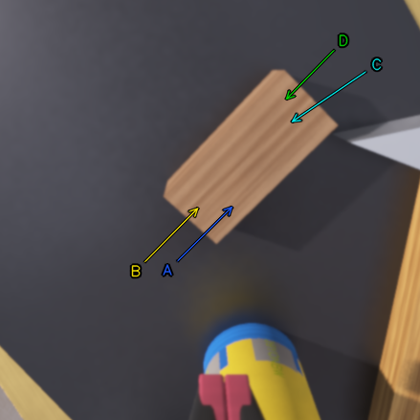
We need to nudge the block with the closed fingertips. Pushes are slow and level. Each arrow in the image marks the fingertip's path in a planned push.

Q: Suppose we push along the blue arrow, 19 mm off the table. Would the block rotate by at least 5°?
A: Yes.
